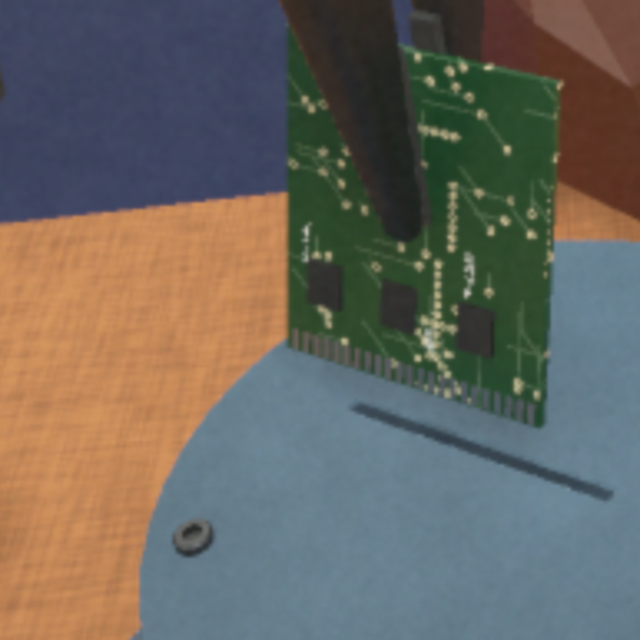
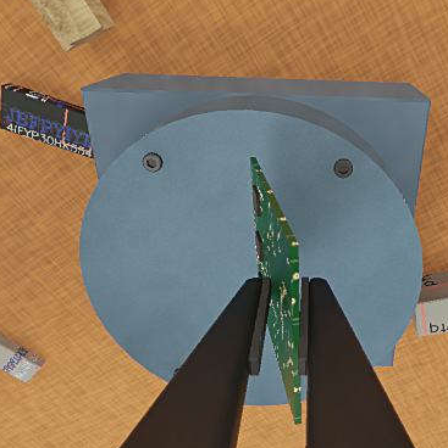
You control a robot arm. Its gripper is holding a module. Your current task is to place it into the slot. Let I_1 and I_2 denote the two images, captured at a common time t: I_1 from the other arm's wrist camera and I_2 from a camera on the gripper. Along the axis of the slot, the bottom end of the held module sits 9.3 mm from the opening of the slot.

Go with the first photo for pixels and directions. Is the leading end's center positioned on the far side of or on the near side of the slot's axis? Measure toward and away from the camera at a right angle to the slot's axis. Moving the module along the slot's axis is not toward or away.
Far side
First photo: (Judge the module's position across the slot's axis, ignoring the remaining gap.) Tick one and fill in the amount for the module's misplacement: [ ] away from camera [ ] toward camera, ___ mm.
Away from camera, 7.0 mm
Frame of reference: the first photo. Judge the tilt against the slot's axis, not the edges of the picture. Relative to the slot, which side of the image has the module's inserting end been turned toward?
Left
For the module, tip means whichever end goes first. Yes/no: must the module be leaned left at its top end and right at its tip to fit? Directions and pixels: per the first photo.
yes
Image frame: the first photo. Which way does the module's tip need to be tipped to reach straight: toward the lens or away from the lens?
Away from the lens, by 11°.
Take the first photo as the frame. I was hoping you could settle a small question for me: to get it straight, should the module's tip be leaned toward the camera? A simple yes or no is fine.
No
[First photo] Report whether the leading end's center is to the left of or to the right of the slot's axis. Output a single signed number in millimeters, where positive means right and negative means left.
-8.6
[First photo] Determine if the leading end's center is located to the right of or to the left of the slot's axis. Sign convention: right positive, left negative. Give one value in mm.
-8.6
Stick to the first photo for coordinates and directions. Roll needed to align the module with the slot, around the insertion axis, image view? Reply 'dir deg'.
cw 2
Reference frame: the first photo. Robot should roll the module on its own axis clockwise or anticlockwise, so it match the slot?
clockwise
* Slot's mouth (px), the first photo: (477, 447)
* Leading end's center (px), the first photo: (411, 384)
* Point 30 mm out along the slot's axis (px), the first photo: (454, 301)
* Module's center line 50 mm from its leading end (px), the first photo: (418, 90)
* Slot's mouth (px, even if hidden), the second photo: (261, 248)
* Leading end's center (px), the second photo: (257, 230)
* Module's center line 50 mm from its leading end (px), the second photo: (290, 327)
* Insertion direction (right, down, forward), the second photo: [0.00, -0.46, 0.89]
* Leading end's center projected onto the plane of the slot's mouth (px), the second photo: (260, 218)
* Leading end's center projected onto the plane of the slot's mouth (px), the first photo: (419, 427)
